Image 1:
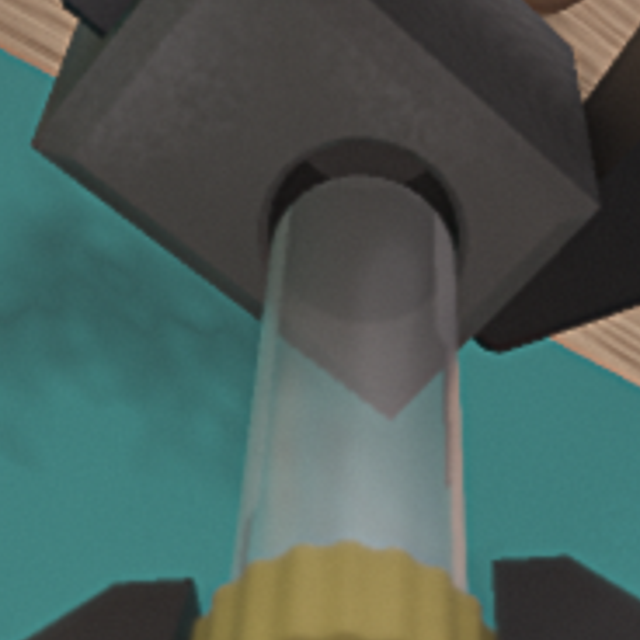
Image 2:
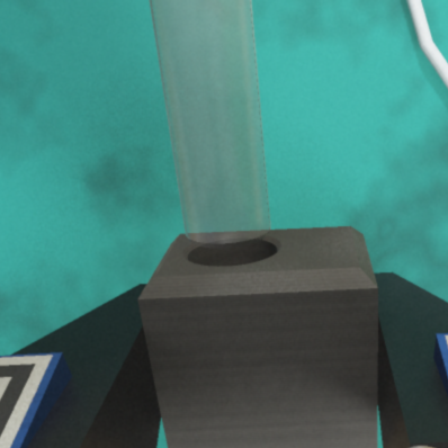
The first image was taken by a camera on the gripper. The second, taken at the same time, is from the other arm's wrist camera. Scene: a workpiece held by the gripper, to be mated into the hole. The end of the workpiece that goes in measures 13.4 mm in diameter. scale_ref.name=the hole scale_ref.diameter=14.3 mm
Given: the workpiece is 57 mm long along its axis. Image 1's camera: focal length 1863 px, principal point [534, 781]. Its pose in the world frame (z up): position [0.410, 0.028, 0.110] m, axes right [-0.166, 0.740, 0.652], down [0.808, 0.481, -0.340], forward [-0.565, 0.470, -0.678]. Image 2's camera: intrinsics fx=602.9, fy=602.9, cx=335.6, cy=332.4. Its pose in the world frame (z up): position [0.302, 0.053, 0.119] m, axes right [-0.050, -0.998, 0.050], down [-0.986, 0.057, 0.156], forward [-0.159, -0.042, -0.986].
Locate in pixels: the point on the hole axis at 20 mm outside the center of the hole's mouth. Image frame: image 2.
[217, 117]

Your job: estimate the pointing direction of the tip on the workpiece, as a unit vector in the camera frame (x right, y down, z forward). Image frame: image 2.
[0.03, 0.89, 0.46]

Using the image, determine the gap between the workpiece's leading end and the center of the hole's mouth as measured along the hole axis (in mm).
2.1 mm

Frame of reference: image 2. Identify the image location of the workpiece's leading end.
[229, 235]

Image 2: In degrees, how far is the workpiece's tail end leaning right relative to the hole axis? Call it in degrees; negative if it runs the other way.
-0.1

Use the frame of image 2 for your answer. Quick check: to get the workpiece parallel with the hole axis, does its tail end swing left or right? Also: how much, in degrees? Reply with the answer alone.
Right, 0.1°

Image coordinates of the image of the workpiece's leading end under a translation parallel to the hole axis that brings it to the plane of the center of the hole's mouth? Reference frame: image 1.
[363, 245]

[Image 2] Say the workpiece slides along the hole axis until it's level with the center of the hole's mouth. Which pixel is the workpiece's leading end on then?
[230, 248]

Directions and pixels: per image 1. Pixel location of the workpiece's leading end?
[363, 257]

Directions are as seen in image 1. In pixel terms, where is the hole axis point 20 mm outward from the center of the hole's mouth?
[356, 372]

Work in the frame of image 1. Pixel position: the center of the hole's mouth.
[363, 240]

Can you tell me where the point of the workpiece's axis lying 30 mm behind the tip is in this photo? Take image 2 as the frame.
[203, 23]

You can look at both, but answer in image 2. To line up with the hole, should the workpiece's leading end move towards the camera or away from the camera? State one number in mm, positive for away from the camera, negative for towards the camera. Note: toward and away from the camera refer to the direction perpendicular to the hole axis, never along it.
-0.3

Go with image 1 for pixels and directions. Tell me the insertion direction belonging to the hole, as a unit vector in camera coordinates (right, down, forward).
[-0.05, -0.66, 0.75]

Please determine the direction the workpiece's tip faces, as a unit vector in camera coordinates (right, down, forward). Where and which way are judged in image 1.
[-0.05, -0.66, 0.75]

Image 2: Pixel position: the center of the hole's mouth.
[232, 248]

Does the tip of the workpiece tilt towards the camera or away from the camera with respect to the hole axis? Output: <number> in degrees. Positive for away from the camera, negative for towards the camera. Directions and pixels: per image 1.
0.0
